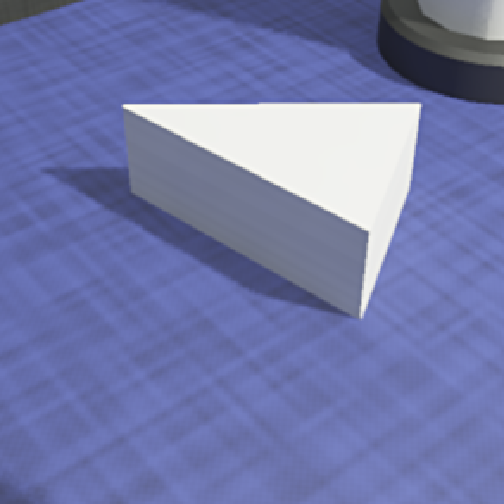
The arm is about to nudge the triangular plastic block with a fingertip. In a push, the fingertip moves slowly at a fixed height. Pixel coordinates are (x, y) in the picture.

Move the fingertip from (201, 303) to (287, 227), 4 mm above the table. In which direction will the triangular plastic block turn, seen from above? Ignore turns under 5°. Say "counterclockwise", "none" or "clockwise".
none
